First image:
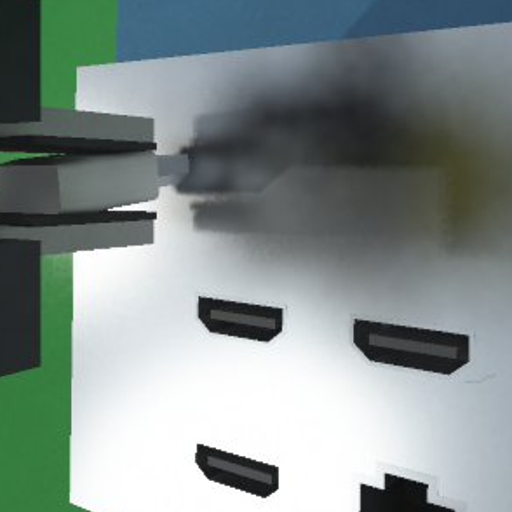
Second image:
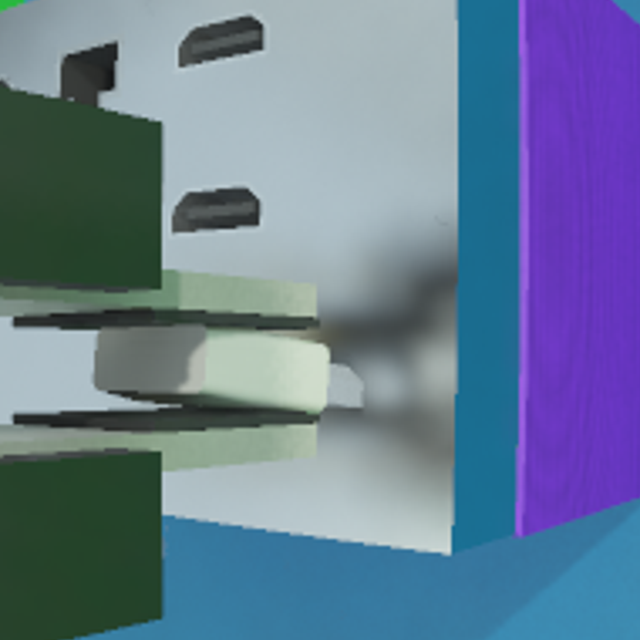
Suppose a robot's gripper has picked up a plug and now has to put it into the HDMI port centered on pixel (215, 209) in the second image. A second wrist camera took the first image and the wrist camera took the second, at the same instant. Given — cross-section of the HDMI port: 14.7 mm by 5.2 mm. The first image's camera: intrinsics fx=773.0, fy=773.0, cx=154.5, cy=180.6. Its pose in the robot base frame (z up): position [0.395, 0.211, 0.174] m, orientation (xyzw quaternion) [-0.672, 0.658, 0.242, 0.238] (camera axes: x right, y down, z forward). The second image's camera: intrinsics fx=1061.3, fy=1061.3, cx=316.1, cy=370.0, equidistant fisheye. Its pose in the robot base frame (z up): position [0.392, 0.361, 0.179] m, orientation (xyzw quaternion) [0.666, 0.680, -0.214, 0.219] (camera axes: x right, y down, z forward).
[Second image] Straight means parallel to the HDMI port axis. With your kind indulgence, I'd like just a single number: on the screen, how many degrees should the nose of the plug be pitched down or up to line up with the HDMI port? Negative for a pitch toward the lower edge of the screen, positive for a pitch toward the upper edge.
+6°
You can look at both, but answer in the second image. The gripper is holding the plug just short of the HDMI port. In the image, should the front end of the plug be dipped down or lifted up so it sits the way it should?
up
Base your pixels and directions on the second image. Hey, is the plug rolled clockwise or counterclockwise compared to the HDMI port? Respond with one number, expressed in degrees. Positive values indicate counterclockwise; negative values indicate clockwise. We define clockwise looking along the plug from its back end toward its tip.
1
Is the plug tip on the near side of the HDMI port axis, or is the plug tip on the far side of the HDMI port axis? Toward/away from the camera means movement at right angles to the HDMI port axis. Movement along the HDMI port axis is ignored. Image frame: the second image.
Near side
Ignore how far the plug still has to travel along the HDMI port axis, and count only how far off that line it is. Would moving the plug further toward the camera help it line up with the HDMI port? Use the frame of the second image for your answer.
No
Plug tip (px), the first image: (154, 169)
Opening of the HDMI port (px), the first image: (238, 319)
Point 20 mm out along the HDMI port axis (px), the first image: (150, 341)
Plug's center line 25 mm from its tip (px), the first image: (34, 187)
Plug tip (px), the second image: (313, 386)
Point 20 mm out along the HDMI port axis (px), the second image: (97, 189)
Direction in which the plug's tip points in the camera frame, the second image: [0.57, 0.11, 0.81]
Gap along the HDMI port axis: 0.4 mm
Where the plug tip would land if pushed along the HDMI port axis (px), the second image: (315, 386)
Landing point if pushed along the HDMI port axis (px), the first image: (156, 169)
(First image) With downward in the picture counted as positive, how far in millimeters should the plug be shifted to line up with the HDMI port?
+23.8 mm
